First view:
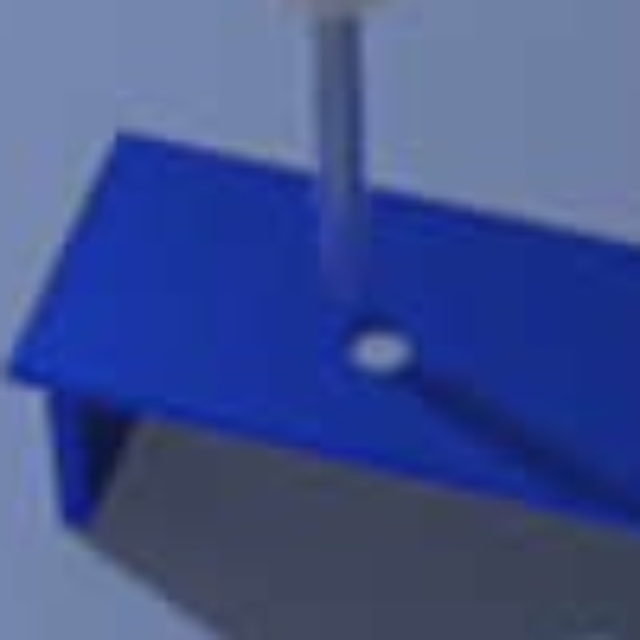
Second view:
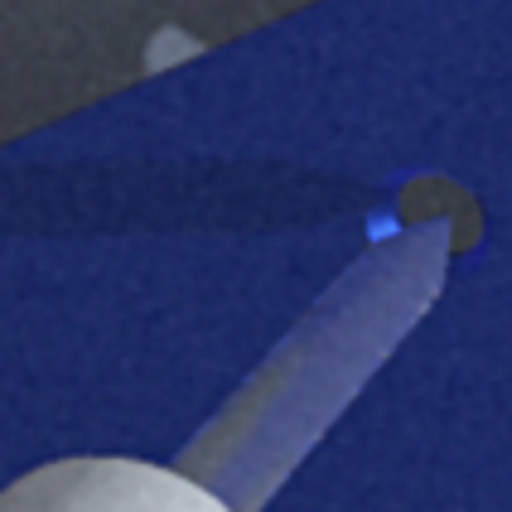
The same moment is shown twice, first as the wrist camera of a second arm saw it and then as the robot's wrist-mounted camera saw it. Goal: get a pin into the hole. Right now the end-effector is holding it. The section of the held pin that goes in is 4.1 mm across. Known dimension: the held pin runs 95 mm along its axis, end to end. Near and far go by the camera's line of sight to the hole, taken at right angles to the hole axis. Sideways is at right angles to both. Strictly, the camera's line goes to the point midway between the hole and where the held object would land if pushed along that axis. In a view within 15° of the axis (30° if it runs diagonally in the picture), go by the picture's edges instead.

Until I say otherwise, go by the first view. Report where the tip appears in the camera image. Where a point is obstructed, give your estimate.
(346, 310)
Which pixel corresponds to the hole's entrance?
(380, 339)
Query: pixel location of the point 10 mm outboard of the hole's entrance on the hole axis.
(382, 257)
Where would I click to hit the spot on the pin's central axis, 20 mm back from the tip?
(340, 132)
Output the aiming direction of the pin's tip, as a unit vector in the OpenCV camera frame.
[0.04, 0.51, 0.86]
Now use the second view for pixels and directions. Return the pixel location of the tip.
(446, 220)
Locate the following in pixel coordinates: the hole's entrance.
(430, 224)
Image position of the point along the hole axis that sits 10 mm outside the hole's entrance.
(351, 305)
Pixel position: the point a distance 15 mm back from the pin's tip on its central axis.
(334, 348)
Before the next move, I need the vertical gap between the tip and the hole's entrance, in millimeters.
3
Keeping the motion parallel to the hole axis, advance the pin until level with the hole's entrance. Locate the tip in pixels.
(470, 194)
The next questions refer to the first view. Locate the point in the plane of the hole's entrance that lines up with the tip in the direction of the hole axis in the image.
(346, 336)
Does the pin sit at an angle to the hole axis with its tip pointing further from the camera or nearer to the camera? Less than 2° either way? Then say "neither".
neither
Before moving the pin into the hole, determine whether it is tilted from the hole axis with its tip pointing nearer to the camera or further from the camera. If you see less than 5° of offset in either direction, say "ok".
ok
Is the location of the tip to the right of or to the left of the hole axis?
Left
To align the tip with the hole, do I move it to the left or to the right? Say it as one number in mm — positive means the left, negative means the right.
-3
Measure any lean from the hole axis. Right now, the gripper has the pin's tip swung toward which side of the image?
Right
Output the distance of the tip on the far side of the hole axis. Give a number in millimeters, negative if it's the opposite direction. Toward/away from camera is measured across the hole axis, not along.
0
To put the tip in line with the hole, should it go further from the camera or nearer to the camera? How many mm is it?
0 mm
